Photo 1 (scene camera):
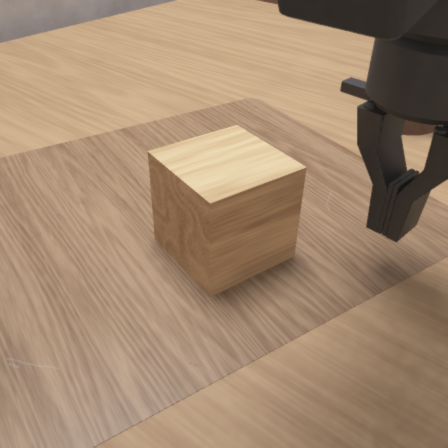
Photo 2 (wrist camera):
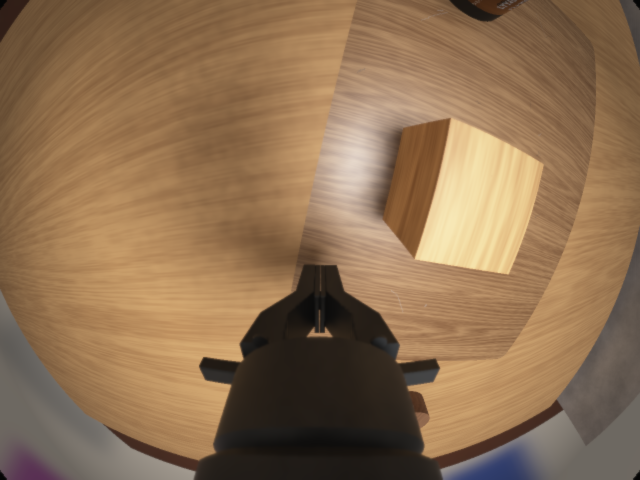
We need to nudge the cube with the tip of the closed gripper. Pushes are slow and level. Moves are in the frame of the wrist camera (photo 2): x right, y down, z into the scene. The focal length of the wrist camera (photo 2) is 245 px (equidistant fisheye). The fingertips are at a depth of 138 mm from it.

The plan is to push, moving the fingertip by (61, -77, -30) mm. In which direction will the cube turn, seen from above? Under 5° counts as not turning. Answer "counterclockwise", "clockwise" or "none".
clockwise

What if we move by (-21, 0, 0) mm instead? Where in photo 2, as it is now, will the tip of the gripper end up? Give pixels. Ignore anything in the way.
(283, 281)
